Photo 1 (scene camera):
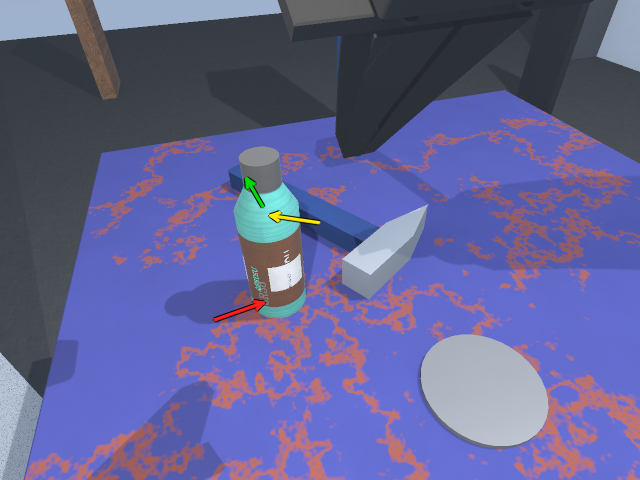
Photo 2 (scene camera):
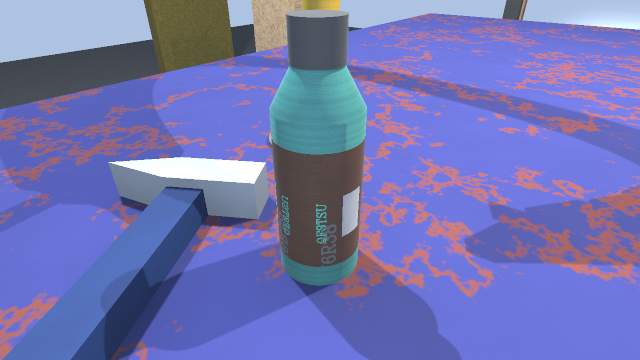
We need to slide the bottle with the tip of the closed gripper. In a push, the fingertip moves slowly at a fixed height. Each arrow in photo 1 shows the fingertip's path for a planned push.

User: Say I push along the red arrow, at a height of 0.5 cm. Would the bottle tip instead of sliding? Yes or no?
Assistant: No
